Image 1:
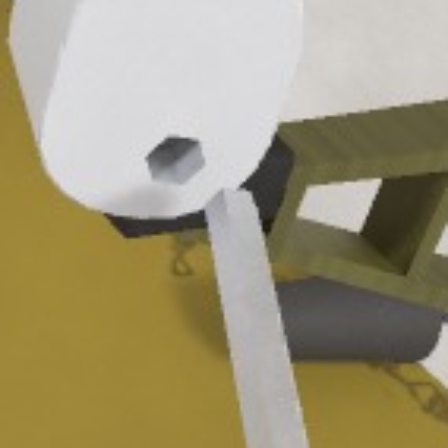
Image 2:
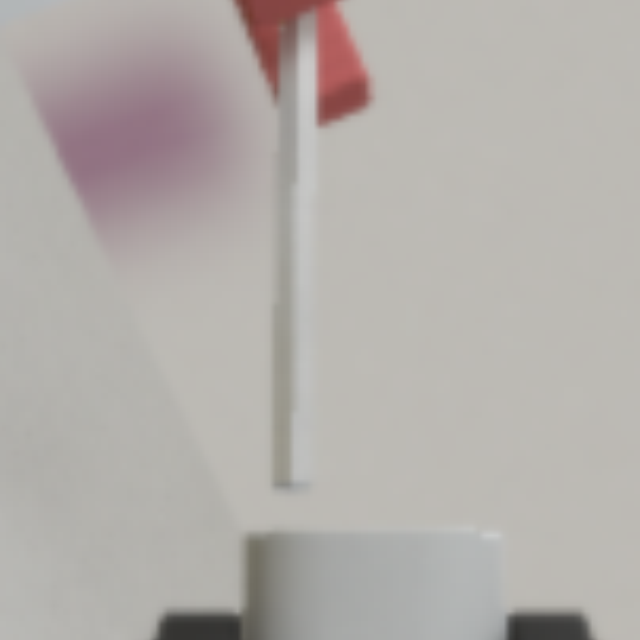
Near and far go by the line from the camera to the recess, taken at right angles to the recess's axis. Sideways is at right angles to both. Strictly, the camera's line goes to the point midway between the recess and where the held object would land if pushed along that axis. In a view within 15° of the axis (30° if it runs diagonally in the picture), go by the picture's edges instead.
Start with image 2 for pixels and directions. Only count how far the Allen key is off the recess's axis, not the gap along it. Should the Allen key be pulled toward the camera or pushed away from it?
pushed

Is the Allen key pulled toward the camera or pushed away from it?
pulled

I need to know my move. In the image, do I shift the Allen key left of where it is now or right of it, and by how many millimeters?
Right of it, 1.4 mm

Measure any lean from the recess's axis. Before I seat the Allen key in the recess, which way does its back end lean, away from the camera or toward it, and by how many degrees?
Away from the camera, by 7 degrees.
